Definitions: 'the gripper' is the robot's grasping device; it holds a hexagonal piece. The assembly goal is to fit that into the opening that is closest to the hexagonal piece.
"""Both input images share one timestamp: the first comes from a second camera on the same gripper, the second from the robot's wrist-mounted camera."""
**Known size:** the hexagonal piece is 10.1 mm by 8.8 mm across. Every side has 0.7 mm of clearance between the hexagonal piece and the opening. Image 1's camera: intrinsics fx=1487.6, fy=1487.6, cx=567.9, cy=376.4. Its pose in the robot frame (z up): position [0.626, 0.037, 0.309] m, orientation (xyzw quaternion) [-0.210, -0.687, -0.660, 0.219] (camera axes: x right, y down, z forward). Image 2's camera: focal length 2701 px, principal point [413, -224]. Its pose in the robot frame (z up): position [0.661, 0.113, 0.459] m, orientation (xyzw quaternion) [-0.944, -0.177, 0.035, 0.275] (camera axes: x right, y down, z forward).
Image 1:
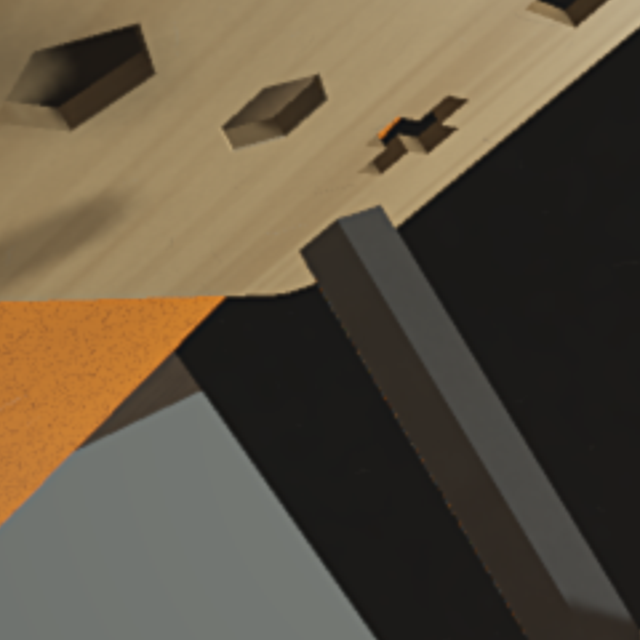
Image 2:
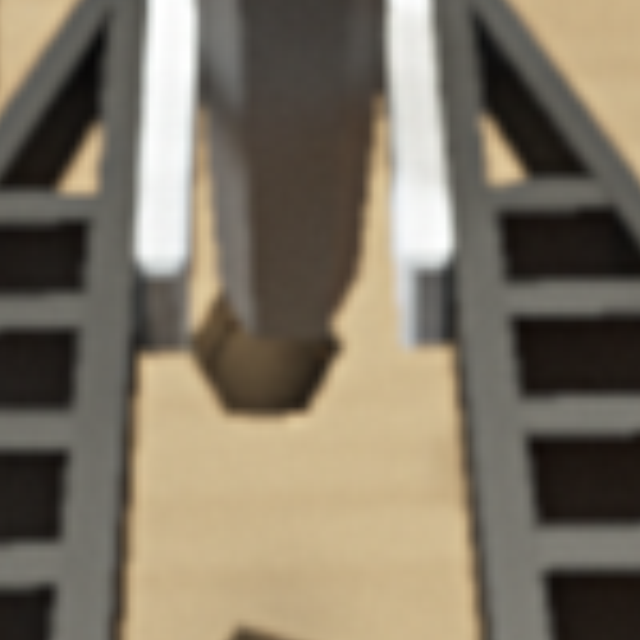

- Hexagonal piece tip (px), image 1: [343, 235]
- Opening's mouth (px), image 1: [275, 113]
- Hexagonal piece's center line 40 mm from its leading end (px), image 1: [560, 598]
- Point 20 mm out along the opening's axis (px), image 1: [381, 287]
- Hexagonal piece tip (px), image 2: [288, 276]
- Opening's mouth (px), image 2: [266, 347]
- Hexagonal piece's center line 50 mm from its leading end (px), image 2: [291, 57]
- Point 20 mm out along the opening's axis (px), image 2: [262, 285]
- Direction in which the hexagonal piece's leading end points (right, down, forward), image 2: [-0.04, 0.40, 0.91]
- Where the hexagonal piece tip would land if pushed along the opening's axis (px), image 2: [289, 316]
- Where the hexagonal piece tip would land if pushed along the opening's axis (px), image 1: [276, 126]
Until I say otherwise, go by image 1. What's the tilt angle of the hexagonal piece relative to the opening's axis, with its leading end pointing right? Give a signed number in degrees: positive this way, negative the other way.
0.4
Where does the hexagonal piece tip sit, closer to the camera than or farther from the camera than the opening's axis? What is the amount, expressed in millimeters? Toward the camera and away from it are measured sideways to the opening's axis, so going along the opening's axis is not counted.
Farther, 2.8 mm
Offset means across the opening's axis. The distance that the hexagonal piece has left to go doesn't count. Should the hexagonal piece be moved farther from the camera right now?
No
